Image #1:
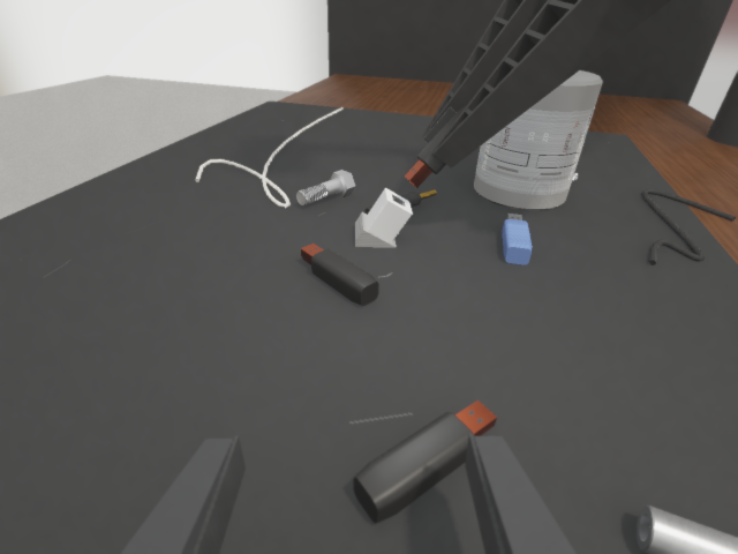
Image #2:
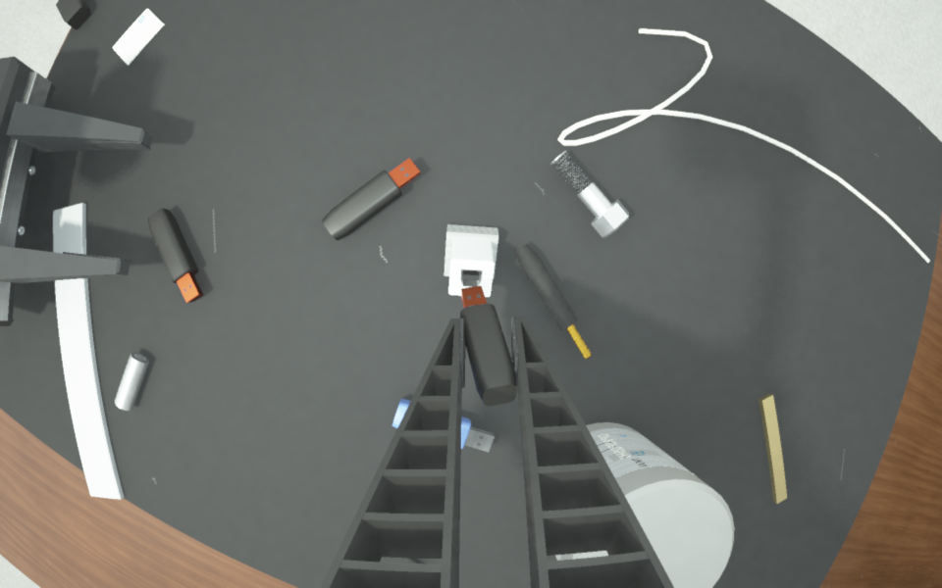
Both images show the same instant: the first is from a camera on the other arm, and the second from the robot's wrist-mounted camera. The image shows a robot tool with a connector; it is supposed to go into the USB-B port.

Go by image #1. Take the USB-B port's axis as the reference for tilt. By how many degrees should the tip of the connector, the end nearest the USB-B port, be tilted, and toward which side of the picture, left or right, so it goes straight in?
8° to the right
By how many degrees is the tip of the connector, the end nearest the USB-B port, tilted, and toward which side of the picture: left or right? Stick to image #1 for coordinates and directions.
8° to the left
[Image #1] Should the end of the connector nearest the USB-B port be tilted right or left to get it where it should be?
right
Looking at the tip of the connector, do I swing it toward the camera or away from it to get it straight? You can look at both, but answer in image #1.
Away
